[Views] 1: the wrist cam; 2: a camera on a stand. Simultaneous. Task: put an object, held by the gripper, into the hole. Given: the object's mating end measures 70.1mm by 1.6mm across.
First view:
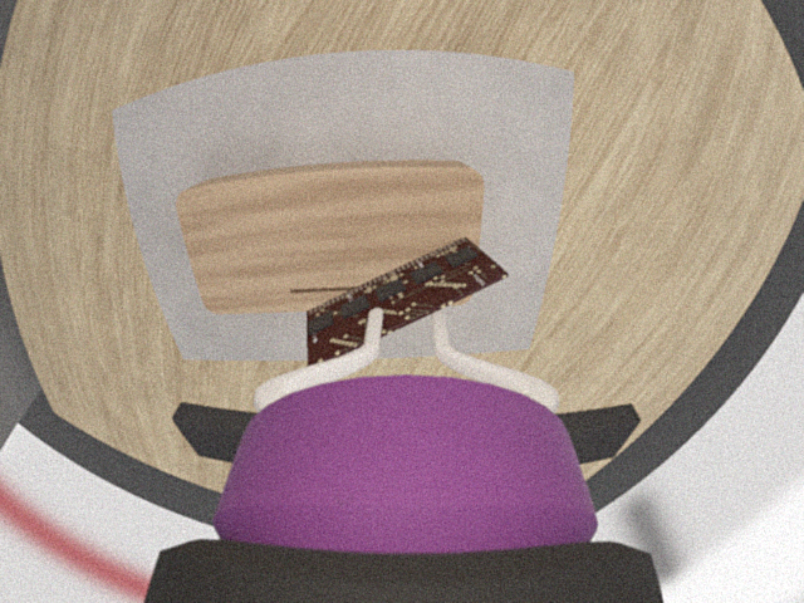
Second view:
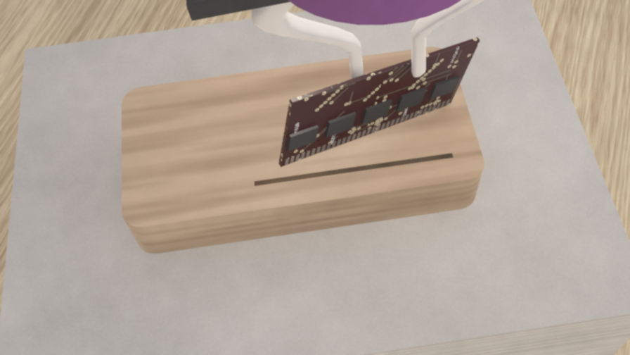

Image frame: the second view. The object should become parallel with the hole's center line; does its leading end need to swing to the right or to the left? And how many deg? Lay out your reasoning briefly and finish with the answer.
Leading end at (368, 132)
30 mm back along its center line: (387, 76)
If it were straight, that would be at (370, 78)
The difference has a component of 17.5 px to the right
At about 3.19 px/mm, that's 17.5 / 3.19 = 5.5 mm
Its tail end leans asin(5.5 / 30) = 11° that way, so its leading end points to the left
Final answer: Right, 11 degrees
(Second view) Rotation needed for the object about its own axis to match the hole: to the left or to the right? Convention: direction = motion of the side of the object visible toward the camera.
Left
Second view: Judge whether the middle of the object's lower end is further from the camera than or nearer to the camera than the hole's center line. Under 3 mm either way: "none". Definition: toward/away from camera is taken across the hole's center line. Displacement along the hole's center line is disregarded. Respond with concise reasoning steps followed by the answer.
The second view: leading end at (368, 132), hole at (353, 169)
The first view: leading end at (386, 274), hole at (370, 287)
Let g be the gap along the axis, d the offset away from the second view's camera, and s the offset to the right in the second view
s ≈ 4.9 mm
In the second view it looks 12.7 mm out along the axis: 0.53 g + 0.85 d - 0.02 s = 12.7
In the first view it looks -5.6 mm out along the axis: 0.49 g - 0.87 d + 0.08 s = -5.6
Solving: g = 6.9 mm, d = 10.8 mm
Final answer: Further
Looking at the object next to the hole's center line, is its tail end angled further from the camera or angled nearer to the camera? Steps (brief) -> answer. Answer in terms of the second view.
Leading end at (368, 132)
30 mm back along its center line: (387, 76)
If it were straight, that would be at (370, 78)
The difference has a component of 3.1 px further from the camera
At about 2.49 px/mm, that's 3.1 / 2.49 = 1.2 mm
Its tail end leans asin(1.2 / 30) = 2° that way, so its leading end points nearer to the camera
Final answer: Further
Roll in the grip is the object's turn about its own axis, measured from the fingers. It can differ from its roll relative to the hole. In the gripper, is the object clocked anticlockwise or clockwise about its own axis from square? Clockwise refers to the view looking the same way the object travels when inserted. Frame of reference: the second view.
Anticlockwise
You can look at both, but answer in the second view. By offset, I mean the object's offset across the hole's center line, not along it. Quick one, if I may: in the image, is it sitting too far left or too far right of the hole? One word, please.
right
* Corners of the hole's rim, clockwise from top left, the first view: (292, 289), (450, 283), (449, 287), (292, 293)
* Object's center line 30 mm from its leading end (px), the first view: (405, 316)
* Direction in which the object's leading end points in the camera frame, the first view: [-0.25, -0.51, 0.83]
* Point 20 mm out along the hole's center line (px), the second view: (353, 136)
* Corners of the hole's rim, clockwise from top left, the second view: (256, 180), (449, 153), (450, 157), (257, 185)
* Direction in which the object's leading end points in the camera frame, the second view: [-0.14, 0.55, 0.83]
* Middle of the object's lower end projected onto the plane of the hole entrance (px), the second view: (368, 143)
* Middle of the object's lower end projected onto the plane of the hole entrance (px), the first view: (385, 266)
